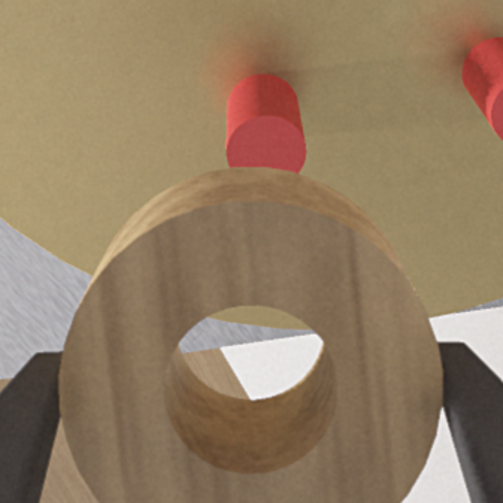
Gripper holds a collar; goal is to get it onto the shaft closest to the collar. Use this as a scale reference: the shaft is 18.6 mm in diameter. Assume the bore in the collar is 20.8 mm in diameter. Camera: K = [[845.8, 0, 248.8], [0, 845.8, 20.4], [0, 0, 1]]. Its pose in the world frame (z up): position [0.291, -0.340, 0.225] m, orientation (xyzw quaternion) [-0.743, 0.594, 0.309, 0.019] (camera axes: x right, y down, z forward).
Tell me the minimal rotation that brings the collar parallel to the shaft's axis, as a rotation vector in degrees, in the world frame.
[2, -12, -7]

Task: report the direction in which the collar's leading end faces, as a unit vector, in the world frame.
[-0.39, 0.42, -0.82]

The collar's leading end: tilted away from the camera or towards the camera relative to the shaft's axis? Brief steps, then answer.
If it were straight, the collar would be seen about 37° from end-on
It's seen about 23° from end-on
Its back end leans 37 - 23 = 14° towards the camera, so its leading end points away from the camera
So: Away

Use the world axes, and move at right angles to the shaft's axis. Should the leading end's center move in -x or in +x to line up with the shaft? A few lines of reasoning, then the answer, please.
Move right ≈ 4.4 mm, along [0.15, -0.85, -0.50]
Move away from the camera ≈ 10.9 mm, along [-0.98, -0.20, 0.06]
x: 4.4 × 0.15 + 10.9 × -0.98 = -10.0 mm
So: -x

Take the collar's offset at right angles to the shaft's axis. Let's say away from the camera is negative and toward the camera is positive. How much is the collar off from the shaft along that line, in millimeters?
+10.9 mm

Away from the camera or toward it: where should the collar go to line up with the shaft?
Away from it

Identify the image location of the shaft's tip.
(266, 152)

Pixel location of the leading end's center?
(250, 327)

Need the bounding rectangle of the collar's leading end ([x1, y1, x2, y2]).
[87, 166, 413, 485]

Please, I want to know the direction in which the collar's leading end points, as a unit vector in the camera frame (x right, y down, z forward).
[0.00, -0.06, 1.00]

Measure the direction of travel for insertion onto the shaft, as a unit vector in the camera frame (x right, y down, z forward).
[-0.01, -0.30, 0.95]

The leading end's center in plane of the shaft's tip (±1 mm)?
No

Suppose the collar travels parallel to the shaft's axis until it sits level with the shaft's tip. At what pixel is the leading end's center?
(245, 110)
